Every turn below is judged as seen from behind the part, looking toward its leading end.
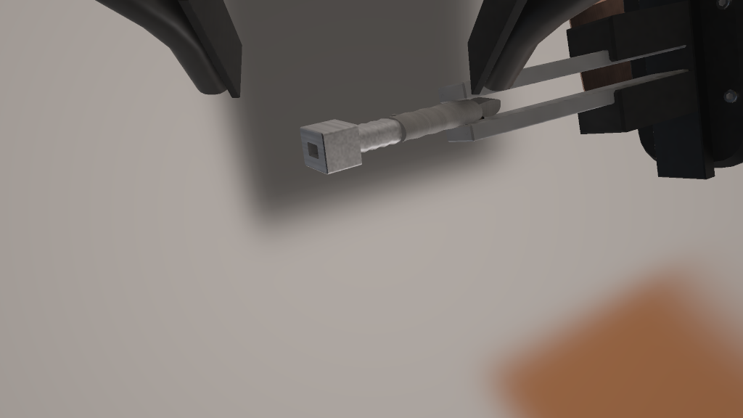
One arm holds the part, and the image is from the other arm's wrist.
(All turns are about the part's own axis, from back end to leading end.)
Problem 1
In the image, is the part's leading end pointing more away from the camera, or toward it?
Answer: toward
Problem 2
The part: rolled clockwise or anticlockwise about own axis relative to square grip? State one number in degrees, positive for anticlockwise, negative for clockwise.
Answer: 12.9
